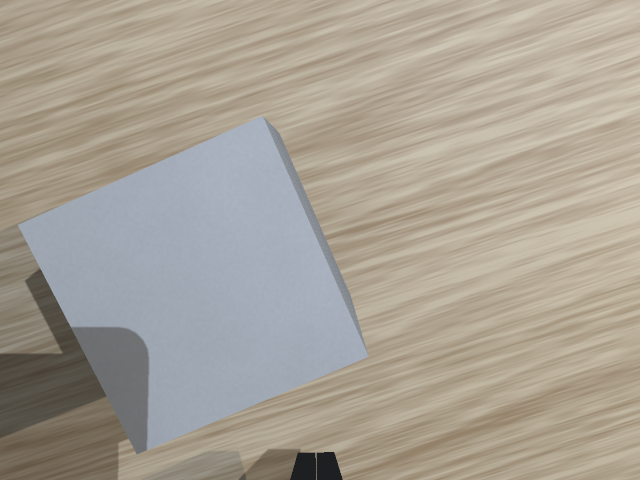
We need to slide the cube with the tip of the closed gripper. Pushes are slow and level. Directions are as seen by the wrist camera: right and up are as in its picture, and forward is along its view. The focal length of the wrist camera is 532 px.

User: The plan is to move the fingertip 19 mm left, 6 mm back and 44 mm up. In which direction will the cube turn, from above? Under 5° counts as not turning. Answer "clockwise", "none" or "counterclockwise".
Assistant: none

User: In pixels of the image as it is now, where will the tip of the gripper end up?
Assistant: [244, 310]

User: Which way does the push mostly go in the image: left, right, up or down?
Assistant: up

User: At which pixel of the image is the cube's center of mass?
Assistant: [219, 267]
